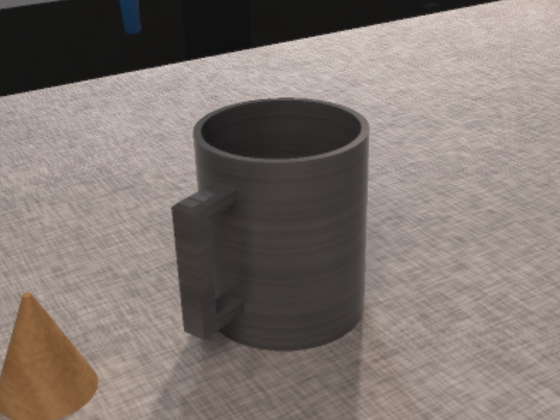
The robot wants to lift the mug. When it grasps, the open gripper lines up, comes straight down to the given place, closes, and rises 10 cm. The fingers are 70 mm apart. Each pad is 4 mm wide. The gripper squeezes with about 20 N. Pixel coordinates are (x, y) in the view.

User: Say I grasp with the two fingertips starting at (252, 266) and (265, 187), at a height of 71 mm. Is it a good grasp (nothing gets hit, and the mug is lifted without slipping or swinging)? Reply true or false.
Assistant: true
